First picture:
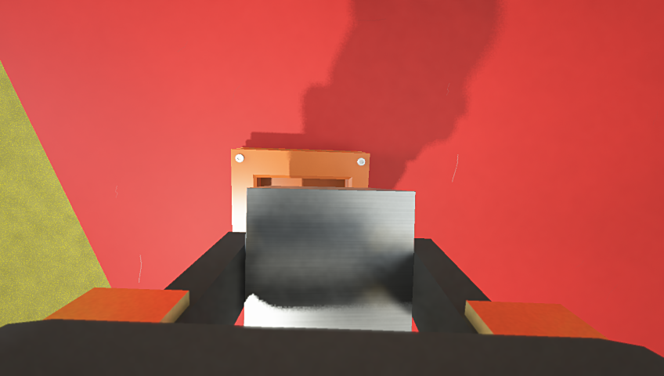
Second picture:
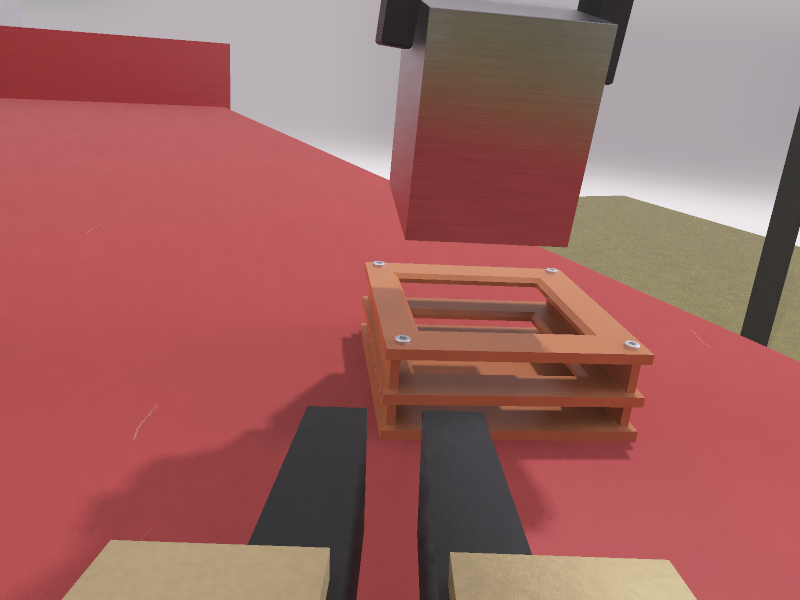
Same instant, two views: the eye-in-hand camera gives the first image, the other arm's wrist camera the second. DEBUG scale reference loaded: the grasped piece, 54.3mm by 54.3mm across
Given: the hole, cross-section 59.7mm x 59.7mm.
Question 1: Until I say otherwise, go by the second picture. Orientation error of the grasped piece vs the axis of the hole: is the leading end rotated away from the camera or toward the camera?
Away
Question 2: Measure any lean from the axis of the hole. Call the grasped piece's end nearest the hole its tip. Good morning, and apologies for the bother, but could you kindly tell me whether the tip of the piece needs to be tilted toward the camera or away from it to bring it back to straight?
Toward
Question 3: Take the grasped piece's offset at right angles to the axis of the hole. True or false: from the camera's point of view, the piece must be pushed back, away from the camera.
True
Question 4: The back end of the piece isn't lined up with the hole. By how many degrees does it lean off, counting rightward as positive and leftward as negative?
+2°
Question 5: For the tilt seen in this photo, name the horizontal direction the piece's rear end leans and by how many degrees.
Right, 2°
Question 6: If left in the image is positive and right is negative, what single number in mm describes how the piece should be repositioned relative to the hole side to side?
-9.1 mm
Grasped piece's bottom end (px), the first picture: [320, 235]
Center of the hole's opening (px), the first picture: [302, 223]
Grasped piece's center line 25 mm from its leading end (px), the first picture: [323, 245]
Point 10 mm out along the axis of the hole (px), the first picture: [302, 227]
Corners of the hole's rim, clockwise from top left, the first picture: [256, 177], [349, 179], [345, 265], [256, 265]
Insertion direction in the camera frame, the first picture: [-0.09, -0.17, 0.98]
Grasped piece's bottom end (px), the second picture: [471, 213]
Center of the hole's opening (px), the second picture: [485, 300]
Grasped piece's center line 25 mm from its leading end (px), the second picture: [481, 144]
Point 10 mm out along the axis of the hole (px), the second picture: [488, 275]
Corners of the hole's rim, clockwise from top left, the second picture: [398, 274], [537, 279], [589, 332], [419, 328]
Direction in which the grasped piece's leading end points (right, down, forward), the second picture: [-0.09, 0.88, 0.47]
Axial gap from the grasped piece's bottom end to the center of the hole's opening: 34.3 mm
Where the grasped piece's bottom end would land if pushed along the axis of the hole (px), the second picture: [461, 302]
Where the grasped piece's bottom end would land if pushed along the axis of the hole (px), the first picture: [317, 219]
